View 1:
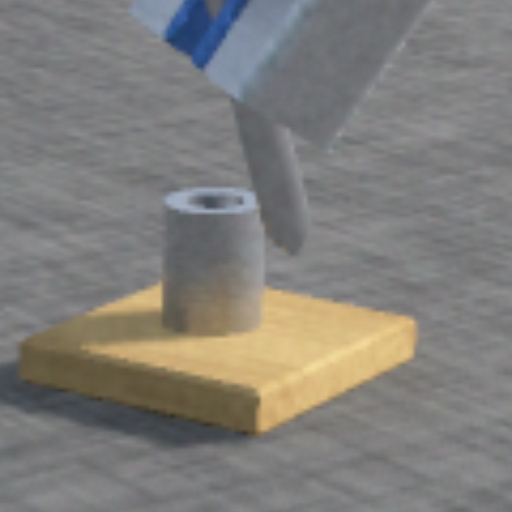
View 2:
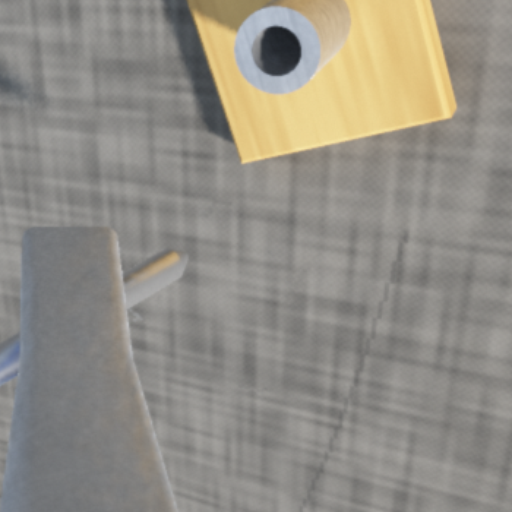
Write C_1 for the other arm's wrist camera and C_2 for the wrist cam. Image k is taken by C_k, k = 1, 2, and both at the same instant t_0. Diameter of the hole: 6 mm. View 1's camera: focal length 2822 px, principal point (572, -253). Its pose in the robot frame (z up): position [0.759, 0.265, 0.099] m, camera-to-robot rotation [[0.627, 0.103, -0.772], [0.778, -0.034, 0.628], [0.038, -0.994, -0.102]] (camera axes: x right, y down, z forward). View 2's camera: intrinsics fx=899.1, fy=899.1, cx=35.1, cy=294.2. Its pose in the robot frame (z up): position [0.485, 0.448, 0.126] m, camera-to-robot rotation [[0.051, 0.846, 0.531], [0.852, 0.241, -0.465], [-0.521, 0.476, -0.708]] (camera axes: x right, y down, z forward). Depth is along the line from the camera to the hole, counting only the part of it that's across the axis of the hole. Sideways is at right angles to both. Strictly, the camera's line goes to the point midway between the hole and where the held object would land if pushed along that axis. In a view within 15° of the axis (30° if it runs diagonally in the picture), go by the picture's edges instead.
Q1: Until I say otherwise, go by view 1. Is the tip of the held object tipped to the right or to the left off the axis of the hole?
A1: right
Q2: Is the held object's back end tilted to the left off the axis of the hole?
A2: yes
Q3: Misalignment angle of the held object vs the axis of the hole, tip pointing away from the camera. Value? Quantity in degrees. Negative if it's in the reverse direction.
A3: +14
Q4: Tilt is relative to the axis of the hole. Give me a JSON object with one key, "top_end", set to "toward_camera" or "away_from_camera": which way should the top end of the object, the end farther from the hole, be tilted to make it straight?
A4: {"top_end": "away_from_camera"}
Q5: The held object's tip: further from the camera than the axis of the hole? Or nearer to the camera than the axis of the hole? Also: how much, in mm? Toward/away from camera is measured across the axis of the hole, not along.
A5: 29 mm nearer
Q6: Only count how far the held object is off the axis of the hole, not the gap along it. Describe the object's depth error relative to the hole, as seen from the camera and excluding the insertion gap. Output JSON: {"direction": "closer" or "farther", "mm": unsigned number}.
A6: {"direction": "closer", "mm": 29}
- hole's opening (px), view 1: (215, 200)
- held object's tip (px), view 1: (294, 251)
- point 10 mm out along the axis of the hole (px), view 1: (217, 104)
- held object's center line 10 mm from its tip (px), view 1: (270, 158)
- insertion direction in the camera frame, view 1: [-0.04, 0.99, 0.10]
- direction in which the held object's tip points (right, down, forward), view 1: [0.18, 0.92, 0.36]
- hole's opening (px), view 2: (276, 51)
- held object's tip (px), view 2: (185, 255)
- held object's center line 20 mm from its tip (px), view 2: (75, 320)
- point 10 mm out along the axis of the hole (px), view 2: (246, 77)
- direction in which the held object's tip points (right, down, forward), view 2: [0.77, -0.43, 0.47]
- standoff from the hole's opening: 3 mm
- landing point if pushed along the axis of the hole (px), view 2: (193, 245)
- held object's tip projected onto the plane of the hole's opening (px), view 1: (293, 283)
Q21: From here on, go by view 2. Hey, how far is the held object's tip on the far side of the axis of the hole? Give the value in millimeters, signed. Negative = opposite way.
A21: +28
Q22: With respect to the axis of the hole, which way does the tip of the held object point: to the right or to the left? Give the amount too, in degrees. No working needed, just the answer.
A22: 13 degrees right
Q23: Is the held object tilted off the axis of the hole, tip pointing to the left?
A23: no
